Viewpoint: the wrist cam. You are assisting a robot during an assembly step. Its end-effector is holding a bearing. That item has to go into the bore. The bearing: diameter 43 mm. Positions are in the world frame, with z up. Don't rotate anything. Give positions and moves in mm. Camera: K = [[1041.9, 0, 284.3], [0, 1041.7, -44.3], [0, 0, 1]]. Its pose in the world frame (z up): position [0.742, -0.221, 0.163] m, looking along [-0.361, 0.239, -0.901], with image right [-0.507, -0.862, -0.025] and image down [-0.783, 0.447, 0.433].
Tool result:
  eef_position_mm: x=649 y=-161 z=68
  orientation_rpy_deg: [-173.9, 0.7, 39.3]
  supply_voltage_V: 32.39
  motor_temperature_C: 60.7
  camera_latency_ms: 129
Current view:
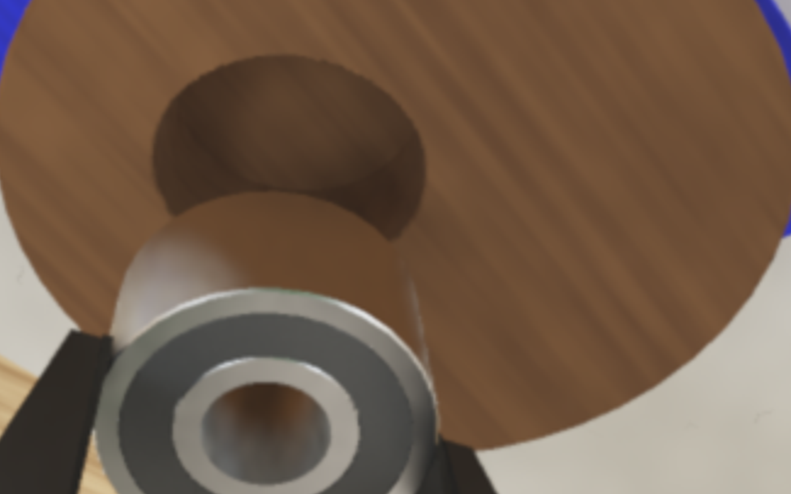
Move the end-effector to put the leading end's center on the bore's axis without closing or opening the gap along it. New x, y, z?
x=655 y=-166 z=68
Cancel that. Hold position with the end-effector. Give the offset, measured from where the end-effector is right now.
x=0 y=0 z=0
